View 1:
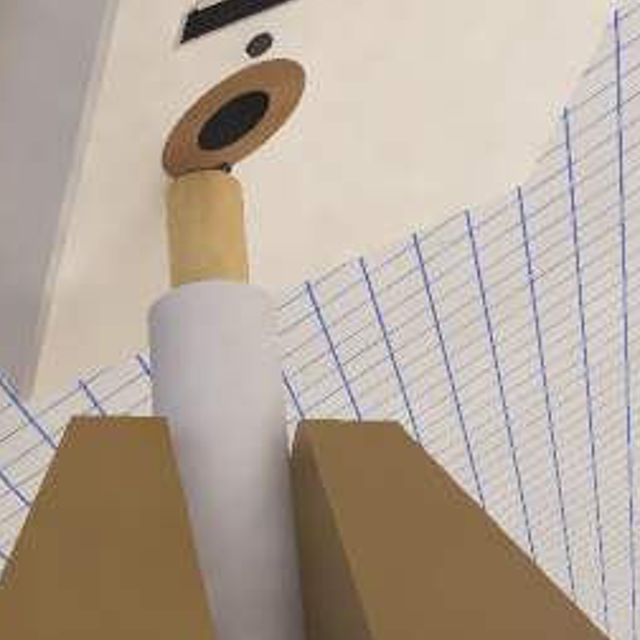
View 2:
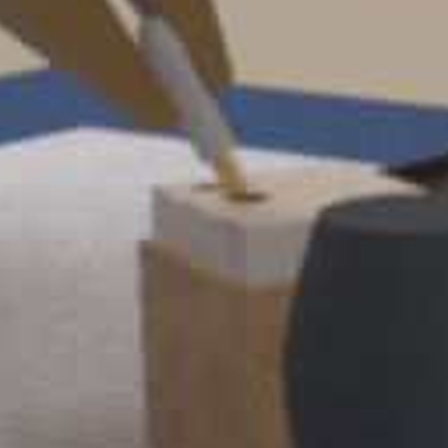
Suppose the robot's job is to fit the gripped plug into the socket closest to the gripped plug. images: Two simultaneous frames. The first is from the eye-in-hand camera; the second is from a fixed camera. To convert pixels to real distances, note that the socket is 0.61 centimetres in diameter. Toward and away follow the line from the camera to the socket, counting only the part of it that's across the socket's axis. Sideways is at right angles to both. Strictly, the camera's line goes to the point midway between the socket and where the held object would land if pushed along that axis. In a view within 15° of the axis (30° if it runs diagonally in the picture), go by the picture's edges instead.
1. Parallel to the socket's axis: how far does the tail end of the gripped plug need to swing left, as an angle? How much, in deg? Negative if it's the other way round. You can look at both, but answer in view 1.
-26
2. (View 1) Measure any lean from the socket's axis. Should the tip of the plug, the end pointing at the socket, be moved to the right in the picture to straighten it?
No
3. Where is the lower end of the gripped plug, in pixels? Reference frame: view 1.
(202, 183)
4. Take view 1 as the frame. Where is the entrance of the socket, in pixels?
(233, 120)
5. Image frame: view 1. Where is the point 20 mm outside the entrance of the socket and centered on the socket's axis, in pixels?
(394, 329)
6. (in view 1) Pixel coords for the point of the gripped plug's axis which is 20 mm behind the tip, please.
(220, 427)
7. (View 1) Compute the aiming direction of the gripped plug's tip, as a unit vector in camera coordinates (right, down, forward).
[0.02, -0.89, 0.45]
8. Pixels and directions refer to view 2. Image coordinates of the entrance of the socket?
(246, 196)
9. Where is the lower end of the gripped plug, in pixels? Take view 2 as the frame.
(239, 192)
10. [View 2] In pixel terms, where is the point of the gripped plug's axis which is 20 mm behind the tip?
(199, 119)
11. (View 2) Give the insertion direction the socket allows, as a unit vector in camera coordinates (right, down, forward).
[0.03, 0.94, 0.34]
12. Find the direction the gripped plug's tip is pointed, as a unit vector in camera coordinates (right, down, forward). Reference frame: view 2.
[0.45, 0.73, 0.51]
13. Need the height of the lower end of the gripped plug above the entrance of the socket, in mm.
2.0 mm
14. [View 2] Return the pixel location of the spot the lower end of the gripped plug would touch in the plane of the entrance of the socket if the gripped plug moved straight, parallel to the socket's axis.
(239, 200)
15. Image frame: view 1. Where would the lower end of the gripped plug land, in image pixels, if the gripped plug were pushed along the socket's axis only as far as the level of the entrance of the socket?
(188, 163)
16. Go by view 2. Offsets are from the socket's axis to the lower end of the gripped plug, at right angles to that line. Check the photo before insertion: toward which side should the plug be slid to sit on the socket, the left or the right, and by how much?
The right, 1.6 mm
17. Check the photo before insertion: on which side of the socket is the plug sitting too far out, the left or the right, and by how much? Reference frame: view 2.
The left, 1.6 mm
